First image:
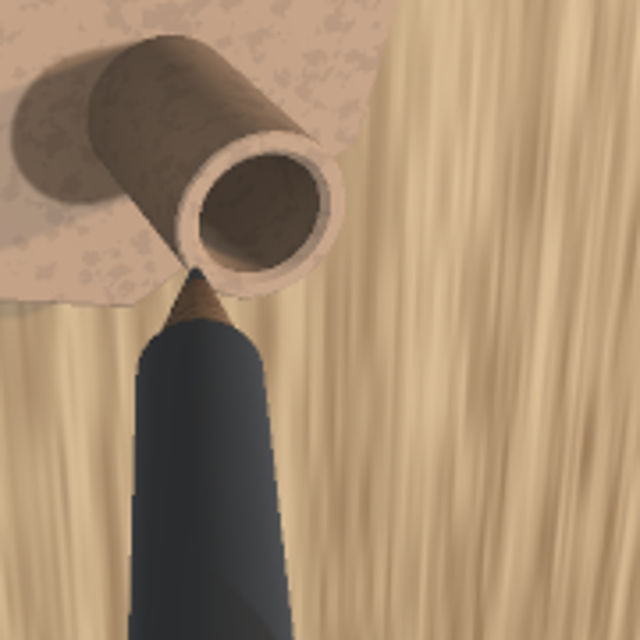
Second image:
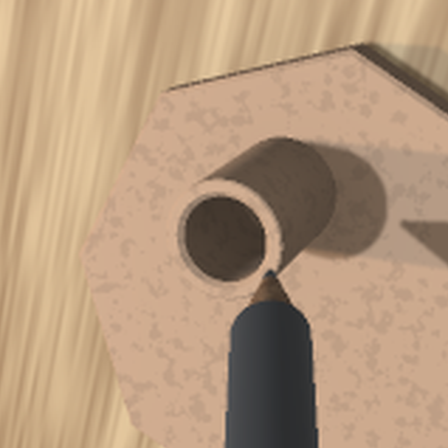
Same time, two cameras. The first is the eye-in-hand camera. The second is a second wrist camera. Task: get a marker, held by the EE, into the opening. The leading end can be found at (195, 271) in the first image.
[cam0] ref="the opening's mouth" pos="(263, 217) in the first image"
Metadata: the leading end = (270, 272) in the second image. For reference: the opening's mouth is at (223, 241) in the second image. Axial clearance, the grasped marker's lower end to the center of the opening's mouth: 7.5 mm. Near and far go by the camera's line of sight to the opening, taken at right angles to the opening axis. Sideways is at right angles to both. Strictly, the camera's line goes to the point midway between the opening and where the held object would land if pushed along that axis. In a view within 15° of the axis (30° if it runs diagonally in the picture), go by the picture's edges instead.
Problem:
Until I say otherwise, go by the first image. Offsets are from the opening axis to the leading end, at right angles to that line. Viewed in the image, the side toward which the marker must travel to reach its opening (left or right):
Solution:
Right

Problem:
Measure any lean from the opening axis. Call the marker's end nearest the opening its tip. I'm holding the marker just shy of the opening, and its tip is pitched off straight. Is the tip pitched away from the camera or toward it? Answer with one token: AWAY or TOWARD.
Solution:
AWAY

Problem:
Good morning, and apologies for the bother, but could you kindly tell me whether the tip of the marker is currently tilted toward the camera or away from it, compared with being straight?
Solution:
Away

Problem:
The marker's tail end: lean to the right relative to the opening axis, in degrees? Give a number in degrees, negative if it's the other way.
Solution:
-14.6

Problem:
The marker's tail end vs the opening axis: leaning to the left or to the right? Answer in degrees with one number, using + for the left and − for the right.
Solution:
14.6
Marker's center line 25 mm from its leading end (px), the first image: (200, 387)
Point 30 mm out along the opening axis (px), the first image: (380, 343)
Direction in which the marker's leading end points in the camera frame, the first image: [0.01, -0.41, 0.91]
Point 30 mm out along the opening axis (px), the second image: (155, 296)
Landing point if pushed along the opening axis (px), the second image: (284, 258)
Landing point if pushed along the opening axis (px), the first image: (172, 242)

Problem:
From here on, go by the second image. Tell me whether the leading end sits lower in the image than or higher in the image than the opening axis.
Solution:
Lower

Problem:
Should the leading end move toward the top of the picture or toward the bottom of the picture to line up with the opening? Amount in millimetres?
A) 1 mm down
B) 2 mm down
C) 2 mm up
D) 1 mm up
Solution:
C
